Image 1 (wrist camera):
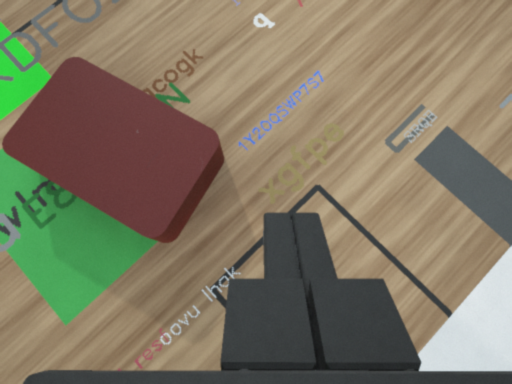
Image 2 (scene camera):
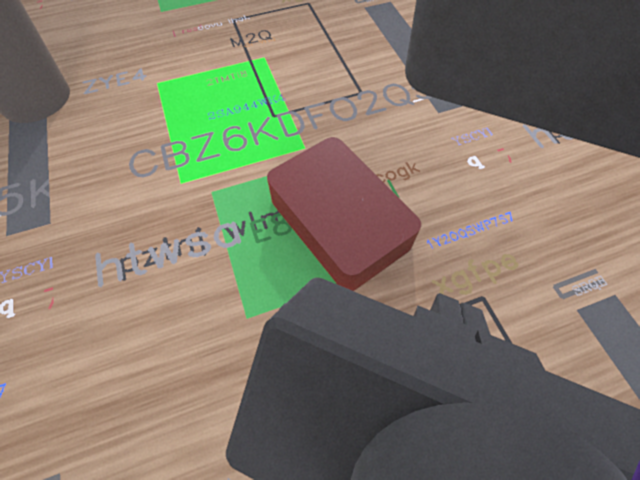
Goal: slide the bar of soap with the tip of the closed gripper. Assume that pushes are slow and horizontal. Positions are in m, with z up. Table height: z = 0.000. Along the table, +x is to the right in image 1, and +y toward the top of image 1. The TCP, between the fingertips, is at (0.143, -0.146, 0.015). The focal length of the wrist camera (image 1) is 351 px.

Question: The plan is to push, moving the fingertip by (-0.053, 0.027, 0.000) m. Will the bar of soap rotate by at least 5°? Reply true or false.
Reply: false

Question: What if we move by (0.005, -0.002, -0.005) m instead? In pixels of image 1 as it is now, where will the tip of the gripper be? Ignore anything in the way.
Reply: (299, 233)
